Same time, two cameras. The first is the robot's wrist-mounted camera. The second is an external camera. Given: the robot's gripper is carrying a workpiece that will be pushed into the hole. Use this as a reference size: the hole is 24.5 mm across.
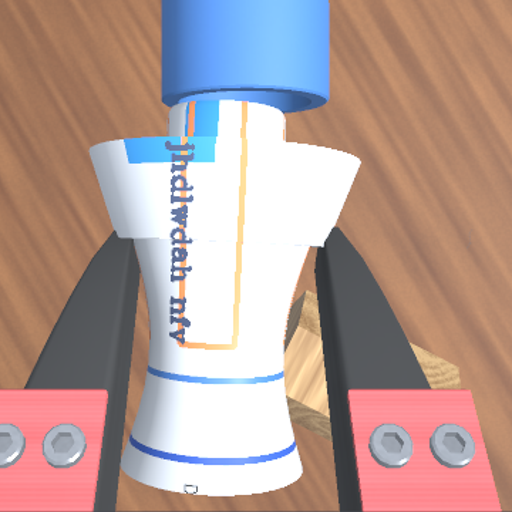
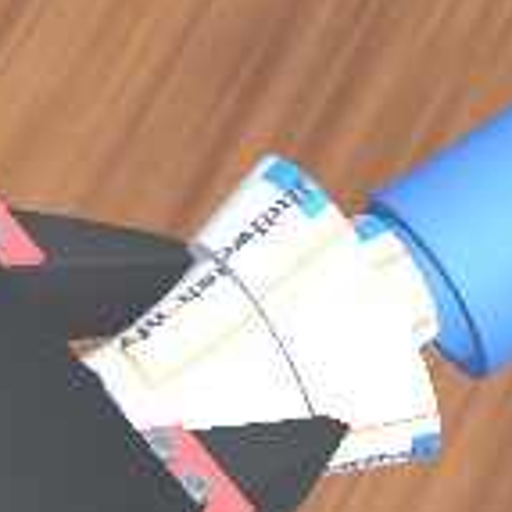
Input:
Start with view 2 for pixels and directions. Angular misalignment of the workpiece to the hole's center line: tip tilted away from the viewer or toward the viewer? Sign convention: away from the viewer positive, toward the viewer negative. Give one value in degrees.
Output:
1.5
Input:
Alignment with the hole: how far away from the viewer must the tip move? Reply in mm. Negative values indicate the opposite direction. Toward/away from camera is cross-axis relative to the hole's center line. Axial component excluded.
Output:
-0.7
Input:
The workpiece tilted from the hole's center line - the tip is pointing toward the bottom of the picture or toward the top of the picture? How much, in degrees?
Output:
3.7 degrees down
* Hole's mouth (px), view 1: (244, 103)
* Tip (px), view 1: (226, 112)
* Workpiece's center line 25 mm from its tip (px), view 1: (220, 249)
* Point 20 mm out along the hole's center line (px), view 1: (244, 211)
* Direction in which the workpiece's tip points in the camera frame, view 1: [0.04, -1.00, 0.08]
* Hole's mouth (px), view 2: (424, 290)
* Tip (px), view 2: (399, 277)
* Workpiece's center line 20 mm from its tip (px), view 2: (277, 346)
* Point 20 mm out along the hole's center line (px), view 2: (307, 367)
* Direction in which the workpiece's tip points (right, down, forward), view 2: [0.79, -0.43, 0.44]
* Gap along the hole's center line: 2.0 mm
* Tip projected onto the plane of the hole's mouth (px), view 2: (410, 270)
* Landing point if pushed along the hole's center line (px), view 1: (226, 102)
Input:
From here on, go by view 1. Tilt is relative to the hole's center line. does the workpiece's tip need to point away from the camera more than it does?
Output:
no
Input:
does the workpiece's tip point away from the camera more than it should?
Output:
yes
